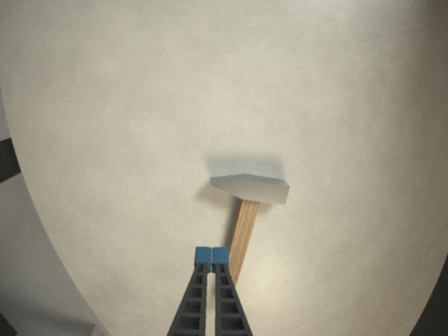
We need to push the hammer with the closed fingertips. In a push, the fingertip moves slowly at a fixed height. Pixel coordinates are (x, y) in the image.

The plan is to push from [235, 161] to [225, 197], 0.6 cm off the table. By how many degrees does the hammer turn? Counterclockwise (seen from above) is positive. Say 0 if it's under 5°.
34
